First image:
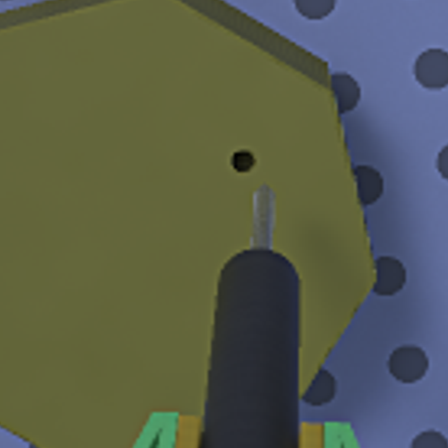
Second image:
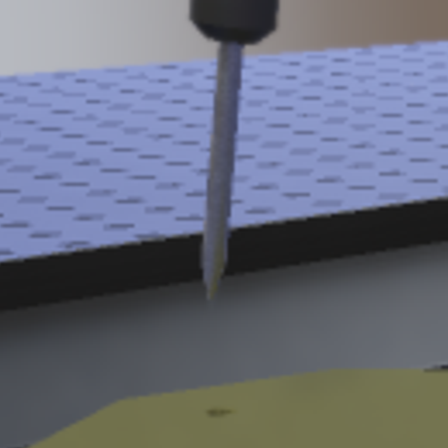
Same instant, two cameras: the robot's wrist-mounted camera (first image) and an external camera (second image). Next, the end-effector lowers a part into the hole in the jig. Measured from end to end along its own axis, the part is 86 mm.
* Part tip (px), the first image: [265, 184]
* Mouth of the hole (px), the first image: [243, 162]
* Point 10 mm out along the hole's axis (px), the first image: [241, 177]
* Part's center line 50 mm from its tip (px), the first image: [255, 352]
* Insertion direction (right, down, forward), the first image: [-0.05, -0.30, 0.95]
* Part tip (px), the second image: [210, 298]
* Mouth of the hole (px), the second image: [221, 411]
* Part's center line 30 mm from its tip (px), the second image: [231, 45]
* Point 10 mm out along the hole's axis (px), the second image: [214, 328]
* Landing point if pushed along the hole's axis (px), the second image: [219, 405]
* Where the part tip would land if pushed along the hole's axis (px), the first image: [265, 164]

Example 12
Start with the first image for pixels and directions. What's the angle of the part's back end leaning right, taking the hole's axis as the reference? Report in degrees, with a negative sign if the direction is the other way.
-1.1

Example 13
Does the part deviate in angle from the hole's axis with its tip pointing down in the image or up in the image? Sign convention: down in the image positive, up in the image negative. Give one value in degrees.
-8.6

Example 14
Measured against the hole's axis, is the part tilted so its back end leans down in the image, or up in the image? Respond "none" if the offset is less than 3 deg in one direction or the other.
Down

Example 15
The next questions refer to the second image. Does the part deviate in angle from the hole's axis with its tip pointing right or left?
Left

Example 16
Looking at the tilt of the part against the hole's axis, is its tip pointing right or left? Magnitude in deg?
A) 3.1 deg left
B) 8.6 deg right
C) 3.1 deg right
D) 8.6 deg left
D
